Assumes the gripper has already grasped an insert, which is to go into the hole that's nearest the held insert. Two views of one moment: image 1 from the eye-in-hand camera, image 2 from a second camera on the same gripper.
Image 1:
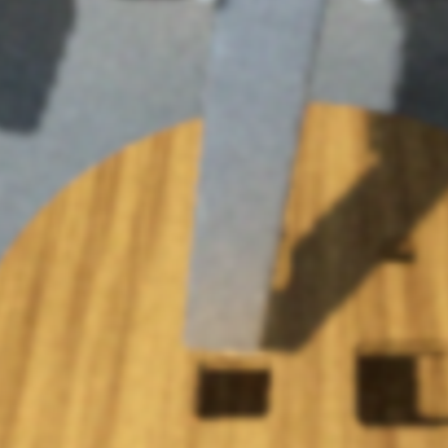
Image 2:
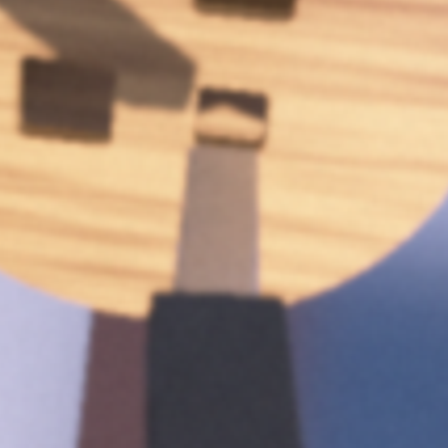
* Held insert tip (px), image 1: (222, 320)
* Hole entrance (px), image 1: (233, 385)
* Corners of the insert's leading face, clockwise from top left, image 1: (186, 287), (261, 293), (259, 355), (181, 349)
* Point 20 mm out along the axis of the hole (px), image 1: (217, 298)
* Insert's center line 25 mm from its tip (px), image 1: (240, 193)
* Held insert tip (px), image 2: (221, 180)
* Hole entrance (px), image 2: (229, 120)
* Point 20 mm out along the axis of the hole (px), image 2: (221, 203)
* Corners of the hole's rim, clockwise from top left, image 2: (196, 85), (270, 93), (262, 153), (190, 145)
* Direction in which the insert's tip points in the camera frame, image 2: [0.11, -0.40, 0.91]
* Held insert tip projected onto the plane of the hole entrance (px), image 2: (228, 119)
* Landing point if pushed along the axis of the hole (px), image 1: (234, 383)
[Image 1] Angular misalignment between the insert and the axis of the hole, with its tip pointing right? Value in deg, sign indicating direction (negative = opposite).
-11
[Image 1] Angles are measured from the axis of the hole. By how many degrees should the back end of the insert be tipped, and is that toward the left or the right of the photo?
11°, toward the left.
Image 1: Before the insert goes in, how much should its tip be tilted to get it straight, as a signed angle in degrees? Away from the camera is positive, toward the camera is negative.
-3°
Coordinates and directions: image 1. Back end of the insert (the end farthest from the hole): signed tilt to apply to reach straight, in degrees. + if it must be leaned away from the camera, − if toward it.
3°
